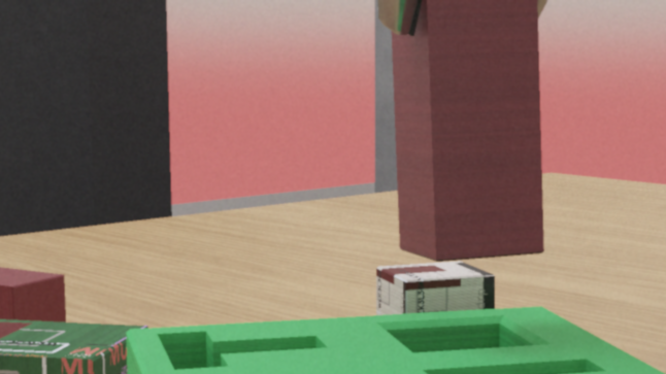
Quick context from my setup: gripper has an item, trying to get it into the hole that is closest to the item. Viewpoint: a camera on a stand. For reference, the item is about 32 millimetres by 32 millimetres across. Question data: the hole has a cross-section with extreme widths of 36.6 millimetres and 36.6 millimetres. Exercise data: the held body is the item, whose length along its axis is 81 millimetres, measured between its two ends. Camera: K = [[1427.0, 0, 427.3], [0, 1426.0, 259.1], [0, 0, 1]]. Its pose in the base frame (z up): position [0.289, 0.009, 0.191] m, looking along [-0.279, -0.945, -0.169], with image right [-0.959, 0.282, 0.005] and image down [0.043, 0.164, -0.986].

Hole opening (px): (461, 333)
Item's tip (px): (470, 251)
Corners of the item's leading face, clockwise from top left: (402, 250), (500, 242), (541, 253), (437, 261)
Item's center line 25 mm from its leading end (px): (467, 164)
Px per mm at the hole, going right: 3.4
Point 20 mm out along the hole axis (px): (461, 265)
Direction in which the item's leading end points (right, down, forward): [0.04, 0.99, 0.13]
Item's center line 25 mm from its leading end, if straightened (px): (471, 164)
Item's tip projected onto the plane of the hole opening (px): (469, 336)
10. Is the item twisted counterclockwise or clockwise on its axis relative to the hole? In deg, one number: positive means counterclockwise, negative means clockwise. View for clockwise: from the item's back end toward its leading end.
3
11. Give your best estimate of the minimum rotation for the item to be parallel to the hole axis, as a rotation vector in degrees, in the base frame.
[-3, -2, 0]
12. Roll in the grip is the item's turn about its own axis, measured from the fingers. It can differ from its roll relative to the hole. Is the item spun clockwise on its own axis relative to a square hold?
Yes
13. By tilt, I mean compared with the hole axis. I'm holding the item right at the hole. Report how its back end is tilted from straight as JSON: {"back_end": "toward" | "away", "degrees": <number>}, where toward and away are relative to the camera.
{"back_end": "away", "degrees": 2}
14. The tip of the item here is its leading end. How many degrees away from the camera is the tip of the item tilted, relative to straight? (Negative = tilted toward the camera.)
-2°
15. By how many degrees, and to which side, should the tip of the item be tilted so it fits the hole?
2° to the left
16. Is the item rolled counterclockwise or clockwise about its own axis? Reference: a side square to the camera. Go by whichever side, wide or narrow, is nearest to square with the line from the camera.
Counterclockwise
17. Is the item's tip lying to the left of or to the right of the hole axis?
Right
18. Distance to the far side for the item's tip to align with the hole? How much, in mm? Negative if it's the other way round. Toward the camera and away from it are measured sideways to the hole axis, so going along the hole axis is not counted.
4
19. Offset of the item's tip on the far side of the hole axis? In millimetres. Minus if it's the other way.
-4
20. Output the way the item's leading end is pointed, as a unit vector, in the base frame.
[-0.03, 0.05, -1.00]
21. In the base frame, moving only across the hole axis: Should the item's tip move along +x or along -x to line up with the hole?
+x
